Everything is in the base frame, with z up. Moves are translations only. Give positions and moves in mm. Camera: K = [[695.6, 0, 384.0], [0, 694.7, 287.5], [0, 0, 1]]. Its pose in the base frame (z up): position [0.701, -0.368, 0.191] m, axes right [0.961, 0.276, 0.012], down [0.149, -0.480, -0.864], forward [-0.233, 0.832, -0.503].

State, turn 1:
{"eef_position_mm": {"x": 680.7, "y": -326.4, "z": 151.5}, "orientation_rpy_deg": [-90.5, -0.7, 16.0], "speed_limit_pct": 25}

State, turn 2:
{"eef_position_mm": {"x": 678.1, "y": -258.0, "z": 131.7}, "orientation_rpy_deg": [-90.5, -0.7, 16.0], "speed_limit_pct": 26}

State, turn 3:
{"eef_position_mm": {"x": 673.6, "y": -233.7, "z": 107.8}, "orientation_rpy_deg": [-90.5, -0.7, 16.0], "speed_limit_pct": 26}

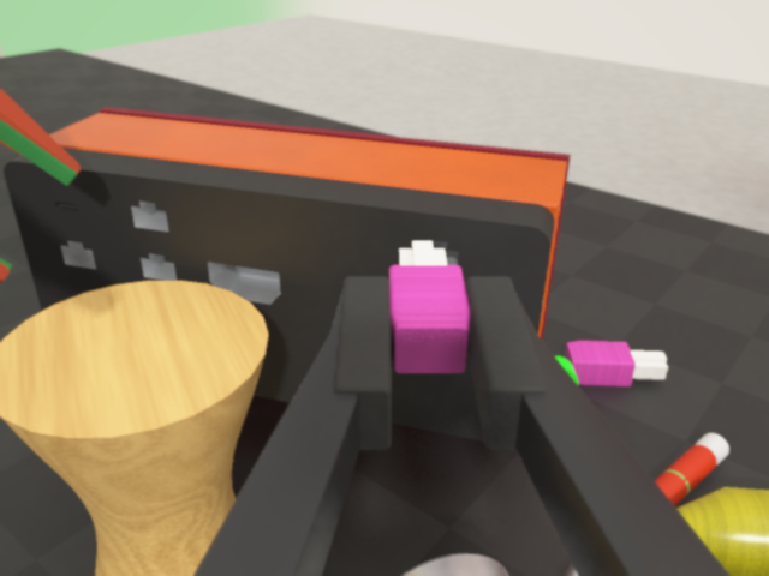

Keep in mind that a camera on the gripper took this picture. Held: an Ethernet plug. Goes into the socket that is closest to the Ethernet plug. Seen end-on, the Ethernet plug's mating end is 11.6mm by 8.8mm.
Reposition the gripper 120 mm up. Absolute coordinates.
{"x": 673.6, "y": -233.7, "z": 227.8}

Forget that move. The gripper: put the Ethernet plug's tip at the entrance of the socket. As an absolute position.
{"x": 674.9, "y": -219.7, "z": 100.9}
